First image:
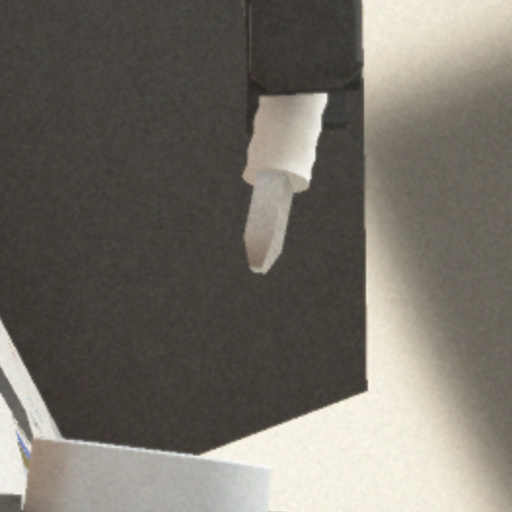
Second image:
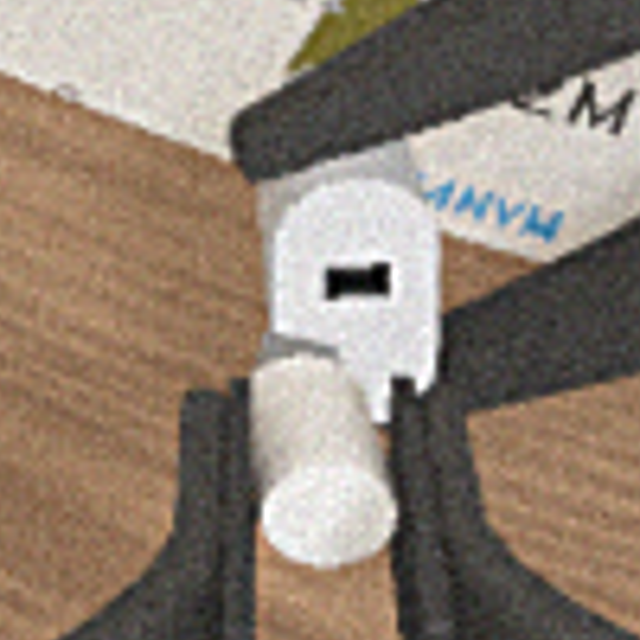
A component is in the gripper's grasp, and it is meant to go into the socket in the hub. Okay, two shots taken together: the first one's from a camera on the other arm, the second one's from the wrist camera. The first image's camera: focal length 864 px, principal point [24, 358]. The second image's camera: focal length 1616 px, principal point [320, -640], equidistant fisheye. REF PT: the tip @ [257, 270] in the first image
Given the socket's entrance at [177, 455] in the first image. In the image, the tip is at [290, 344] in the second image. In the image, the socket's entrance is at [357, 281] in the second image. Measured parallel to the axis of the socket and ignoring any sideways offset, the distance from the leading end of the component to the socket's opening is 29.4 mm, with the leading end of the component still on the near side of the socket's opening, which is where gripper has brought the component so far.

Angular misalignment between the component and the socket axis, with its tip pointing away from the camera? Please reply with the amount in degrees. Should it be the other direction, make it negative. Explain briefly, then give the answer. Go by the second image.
Tip at [290, 344]
30 mm back along its center line: [323, 491]
If it were straight, that would be at [311, 521]
The difference has a component of 27.6 px towards the camera
At about 9.96 px/mm, that's 27.6 / 9.96 = 2.8 mm
Its back end leans asin(2.8 / 30) = 5° that way, so its tip points away from the camera
Final answer: +5
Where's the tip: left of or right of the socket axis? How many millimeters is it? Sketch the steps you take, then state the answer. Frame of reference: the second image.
Tip at [290, 344], socket at [357, 281]
Gap along the axis ≈ 29.4 mm
Pushed straight in, it lands at [277, 218]
Its miss has a component of 69.1 px left
Scale that way ≈ 9.07 px/mm
Offset = 69.1 / 9.07 = 7.6 mm
Final answer: left, 7.6 mm
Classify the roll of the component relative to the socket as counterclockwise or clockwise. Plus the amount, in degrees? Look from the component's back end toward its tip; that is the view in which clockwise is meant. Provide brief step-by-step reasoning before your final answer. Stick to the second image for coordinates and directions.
Across its tip, its midline runs from [275, 341] to [306, 346]
Matched to the socket, that would run from [274, 344] to [306, 343]
So it's rolled about 14° clockwise
Final answer: clockwise, 14 degrees
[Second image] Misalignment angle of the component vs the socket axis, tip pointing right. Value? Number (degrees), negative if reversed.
-3
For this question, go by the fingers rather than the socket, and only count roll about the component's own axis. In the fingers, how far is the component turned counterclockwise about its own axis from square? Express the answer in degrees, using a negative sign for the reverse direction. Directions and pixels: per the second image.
-13
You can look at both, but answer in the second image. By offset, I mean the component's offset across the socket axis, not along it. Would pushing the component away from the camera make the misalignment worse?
No
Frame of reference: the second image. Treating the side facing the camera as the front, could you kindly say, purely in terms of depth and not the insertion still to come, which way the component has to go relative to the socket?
Toward the back
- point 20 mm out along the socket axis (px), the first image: [192, 314]
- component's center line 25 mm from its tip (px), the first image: [290, 111]
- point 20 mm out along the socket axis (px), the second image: [374, 366]
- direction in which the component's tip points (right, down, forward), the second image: [-0.10, 0.19, 0.98]
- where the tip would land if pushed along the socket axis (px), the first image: [237, 465]
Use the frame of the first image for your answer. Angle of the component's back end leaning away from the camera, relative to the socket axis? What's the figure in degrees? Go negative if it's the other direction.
-2
